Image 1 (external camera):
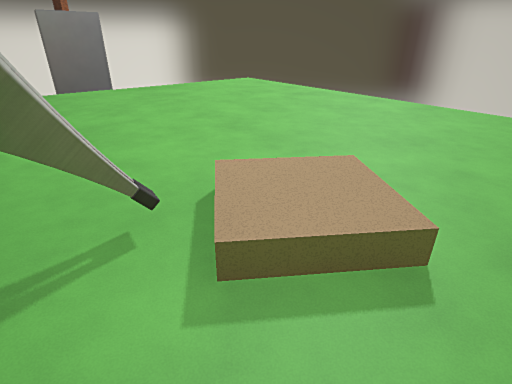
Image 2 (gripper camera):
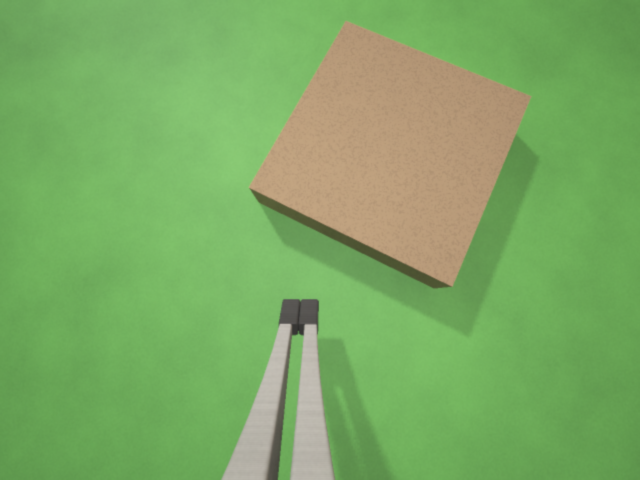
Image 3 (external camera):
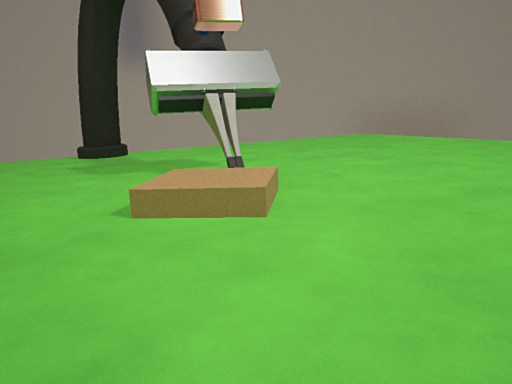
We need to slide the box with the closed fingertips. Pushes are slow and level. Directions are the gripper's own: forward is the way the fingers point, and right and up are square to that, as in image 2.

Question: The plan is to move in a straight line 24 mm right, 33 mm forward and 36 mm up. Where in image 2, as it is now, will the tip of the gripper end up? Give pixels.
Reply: (354, 198)

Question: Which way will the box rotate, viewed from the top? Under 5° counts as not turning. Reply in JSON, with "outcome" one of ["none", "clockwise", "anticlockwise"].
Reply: {"outcome": "none"}
